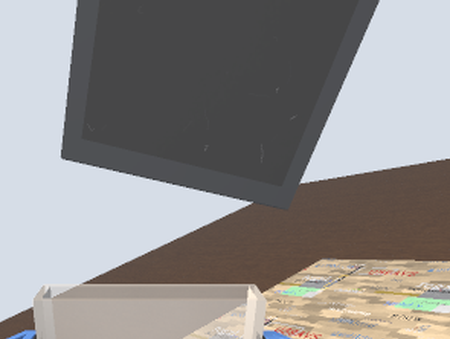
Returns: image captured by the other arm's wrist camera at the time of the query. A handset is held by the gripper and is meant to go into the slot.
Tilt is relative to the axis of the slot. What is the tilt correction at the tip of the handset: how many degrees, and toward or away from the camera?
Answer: 12° toward the camera
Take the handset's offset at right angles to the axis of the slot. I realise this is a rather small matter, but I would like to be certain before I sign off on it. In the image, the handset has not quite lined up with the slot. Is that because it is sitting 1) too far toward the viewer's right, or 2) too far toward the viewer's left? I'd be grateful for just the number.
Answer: 1
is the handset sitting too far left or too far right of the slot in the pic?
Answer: too far right
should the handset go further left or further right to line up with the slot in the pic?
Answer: further left
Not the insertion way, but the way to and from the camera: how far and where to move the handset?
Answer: 6.9 mm farther from the camera
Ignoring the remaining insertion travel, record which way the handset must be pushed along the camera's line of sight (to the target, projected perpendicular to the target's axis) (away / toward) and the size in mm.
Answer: Away, 6.9 mm
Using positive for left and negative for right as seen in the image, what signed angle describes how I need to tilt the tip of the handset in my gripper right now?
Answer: -14°
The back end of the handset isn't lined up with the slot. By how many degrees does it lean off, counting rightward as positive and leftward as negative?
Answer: +14°
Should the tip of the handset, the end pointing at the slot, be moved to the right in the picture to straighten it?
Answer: Yes
